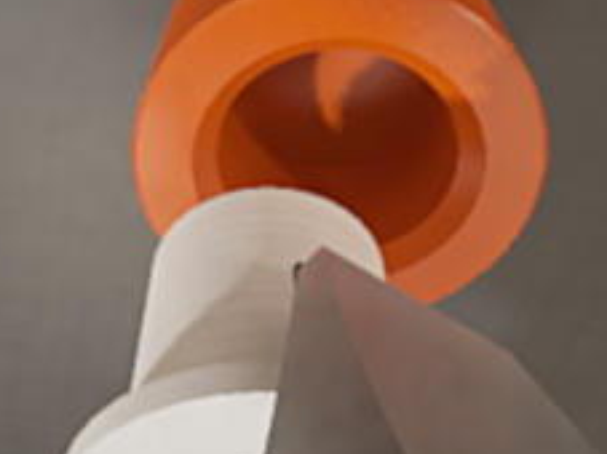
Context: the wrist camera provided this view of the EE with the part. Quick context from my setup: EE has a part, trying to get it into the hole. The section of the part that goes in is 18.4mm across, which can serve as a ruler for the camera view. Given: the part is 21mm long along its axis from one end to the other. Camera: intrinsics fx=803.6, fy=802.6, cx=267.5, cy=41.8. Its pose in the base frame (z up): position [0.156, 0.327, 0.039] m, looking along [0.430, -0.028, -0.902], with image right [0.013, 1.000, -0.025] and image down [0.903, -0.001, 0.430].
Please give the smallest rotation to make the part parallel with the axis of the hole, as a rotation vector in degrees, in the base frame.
[1, -2, 0]
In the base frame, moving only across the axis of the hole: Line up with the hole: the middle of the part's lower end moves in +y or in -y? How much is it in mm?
+y, 5.9 mm
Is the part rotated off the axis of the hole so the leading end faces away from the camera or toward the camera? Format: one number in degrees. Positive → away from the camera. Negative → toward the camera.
-2
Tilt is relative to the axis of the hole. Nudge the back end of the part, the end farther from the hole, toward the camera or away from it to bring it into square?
Toward the camera
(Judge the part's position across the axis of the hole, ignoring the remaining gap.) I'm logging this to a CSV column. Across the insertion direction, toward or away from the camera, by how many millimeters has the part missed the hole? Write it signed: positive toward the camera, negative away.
-5.1
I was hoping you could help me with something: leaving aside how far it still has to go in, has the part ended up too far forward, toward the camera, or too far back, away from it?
back
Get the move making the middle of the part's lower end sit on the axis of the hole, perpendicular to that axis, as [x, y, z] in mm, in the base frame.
[-5.3, 5.9, 0.0]
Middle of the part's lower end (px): (268,279)
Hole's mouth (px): (337,170)
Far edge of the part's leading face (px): (272,359)
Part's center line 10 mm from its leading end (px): (268,384)
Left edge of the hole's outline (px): (214,172)
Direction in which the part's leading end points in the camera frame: [0.00, -0.47, 0.88]
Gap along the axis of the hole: 7.8 mm
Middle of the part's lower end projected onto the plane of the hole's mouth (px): (270,219)
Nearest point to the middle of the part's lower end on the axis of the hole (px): (343,227)
